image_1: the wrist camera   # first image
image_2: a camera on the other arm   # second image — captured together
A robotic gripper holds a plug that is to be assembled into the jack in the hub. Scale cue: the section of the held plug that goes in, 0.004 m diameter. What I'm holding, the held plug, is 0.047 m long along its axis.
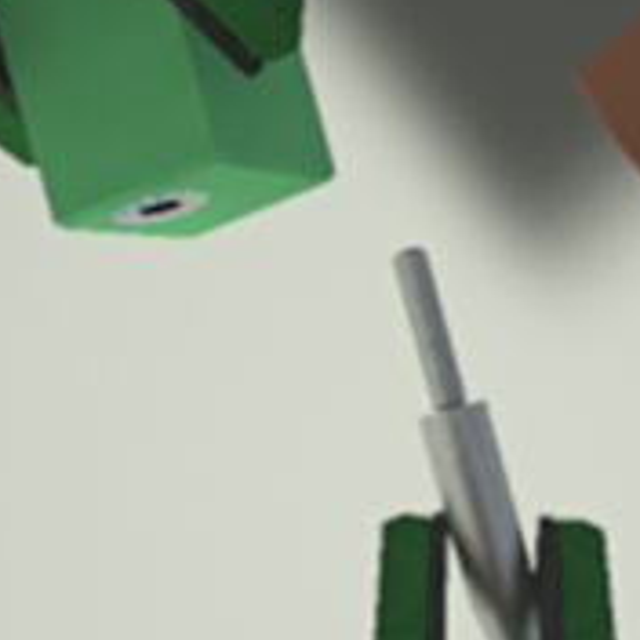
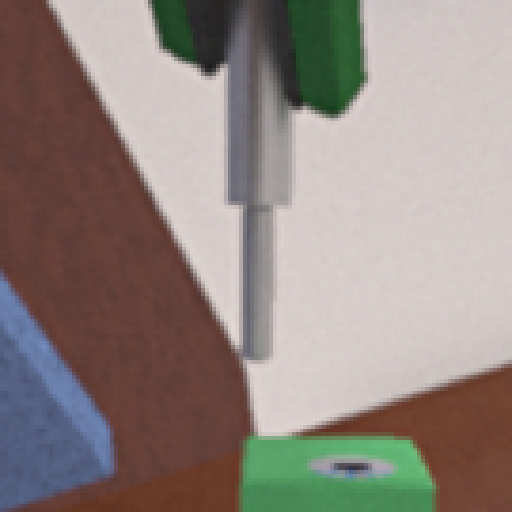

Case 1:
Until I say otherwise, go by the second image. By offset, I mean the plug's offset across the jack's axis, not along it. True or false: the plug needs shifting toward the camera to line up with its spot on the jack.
True
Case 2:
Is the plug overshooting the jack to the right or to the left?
left
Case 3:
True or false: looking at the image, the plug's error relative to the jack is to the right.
False
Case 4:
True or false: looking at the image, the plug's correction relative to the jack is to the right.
True
